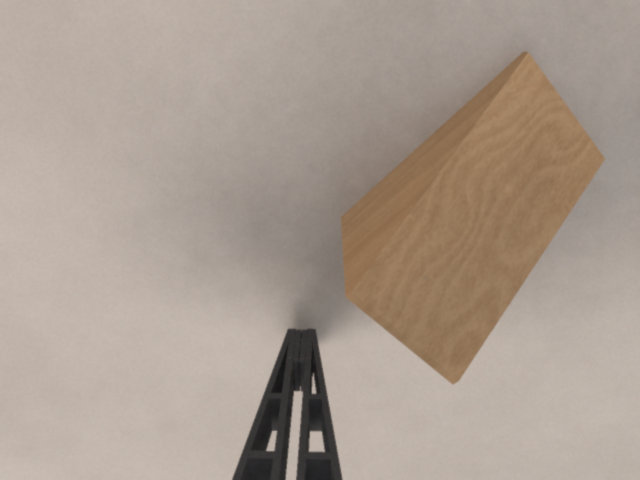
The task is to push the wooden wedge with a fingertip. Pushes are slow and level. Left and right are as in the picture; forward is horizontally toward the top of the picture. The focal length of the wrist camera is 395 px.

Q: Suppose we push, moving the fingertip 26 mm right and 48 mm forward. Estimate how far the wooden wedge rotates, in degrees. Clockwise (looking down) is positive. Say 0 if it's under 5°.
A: 15
